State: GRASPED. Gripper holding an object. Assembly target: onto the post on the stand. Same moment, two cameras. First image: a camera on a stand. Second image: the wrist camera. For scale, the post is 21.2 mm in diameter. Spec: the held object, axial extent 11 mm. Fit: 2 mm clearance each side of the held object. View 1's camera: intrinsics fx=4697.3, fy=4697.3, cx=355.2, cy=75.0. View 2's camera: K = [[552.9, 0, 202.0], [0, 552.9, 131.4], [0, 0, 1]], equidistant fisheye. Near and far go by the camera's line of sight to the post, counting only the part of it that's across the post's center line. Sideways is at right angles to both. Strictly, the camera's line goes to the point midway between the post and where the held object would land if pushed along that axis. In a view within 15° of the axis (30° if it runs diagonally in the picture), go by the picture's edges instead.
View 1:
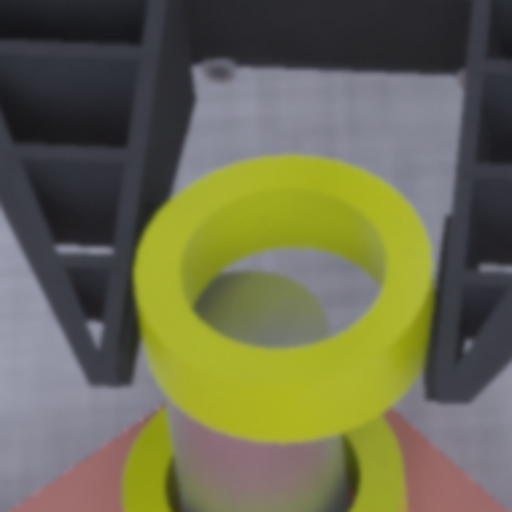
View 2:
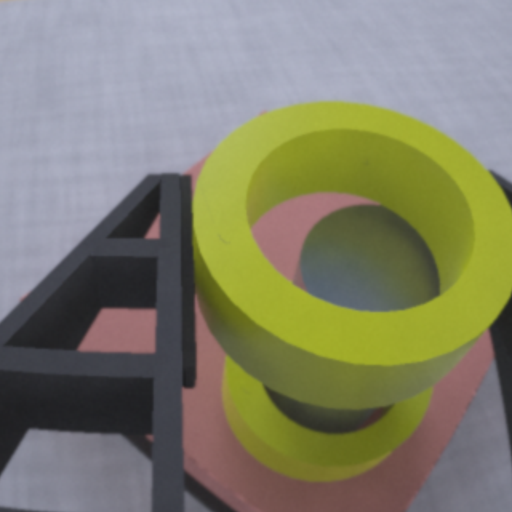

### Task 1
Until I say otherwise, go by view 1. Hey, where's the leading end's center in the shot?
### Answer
(289, 327)
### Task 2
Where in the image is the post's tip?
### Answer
(243, 336)
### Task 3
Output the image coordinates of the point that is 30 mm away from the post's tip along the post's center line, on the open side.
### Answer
(221, 176)
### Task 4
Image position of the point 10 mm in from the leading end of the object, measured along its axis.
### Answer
(284, 275)
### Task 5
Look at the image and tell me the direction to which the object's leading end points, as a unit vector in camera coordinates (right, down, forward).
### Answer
[0.05, 0.67, 0.74]
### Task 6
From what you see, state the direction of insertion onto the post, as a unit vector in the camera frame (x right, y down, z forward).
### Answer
[0.07, 0.67, 0.74]
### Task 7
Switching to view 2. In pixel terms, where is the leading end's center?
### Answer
(342, 269)
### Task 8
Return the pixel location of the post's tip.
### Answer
(382, 267)
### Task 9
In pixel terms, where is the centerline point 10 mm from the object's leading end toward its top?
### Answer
(361, 217)
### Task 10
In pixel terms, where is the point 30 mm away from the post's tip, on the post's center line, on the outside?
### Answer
(464, 70)
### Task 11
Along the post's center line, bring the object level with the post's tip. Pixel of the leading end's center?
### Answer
(340, 275)
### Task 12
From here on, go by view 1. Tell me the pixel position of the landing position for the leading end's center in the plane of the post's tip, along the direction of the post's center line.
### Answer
(290, 333)
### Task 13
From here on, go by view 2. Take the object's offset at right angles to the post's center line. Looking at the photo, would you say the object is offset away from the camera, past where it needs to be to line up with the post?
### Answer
No
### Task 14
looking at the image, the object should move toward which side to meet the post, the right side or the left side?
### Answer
the right side
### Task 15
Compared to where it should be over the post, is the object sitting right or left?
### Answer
left
